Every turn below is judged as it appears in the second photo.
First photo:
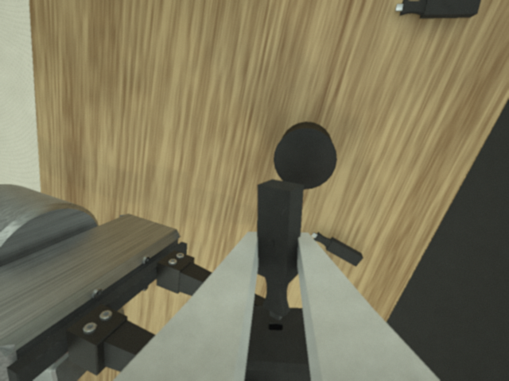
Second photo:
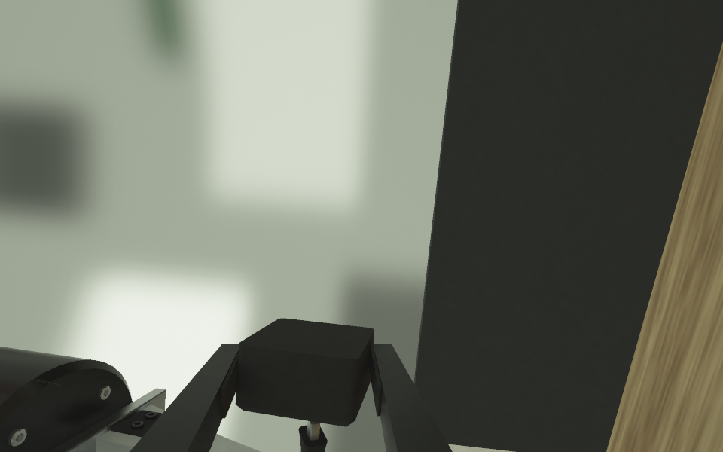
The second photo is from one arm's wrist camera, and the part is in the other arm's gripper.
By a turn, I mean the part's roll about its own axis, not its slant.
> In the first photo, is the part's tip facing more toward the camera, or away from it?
Away
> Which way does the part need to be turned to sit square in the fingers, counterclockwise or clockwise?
Clockwise
